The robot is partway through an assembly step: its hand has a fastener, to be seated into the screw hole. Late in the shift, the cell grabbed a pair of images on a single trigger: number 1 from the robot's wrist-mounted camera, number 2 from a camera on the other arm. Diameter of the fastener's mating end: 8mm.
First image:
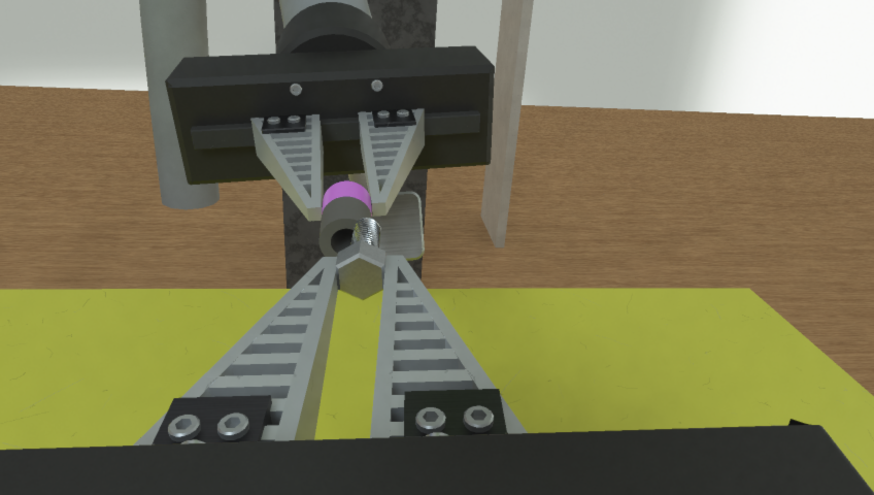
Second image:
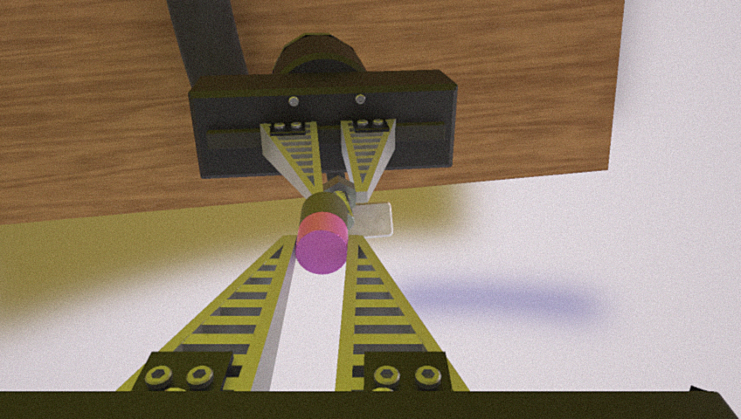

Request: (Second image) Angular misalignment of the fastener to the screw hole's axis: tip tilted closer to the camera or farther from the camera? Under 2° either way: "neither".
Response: neither
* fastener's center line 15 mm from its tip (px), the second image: (340, 204)
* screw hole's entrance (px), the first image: (346, 242)
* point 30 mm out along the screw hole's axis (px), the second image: (326, 178)
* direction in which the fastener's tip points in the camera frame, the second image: [0.12, 0.43, -0.89]
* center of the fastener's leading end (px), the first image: (367, 228)
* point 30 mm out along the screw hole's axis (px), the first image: (344, 299)
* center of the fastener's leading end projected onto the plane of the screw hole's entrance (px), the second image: (343, 224)
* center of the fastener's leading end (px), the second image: (343, 222)
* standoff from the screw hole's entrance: 1.7 mm

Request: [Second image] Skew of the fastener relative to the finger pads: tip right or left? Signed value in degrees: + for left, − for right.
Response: 0

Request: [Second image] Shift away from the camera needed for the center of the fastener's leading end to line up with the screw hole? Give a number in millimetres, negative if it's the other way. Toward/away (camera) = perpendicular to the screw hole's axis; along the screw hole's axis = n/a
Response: -4.7
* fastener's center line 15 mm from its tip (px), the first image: (364, 254)

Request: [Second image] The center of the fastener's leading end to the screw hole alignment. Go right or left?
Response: left
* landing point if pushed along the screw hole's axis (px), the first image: (367, 226)
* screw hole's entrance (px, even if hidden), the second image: (324, 212)
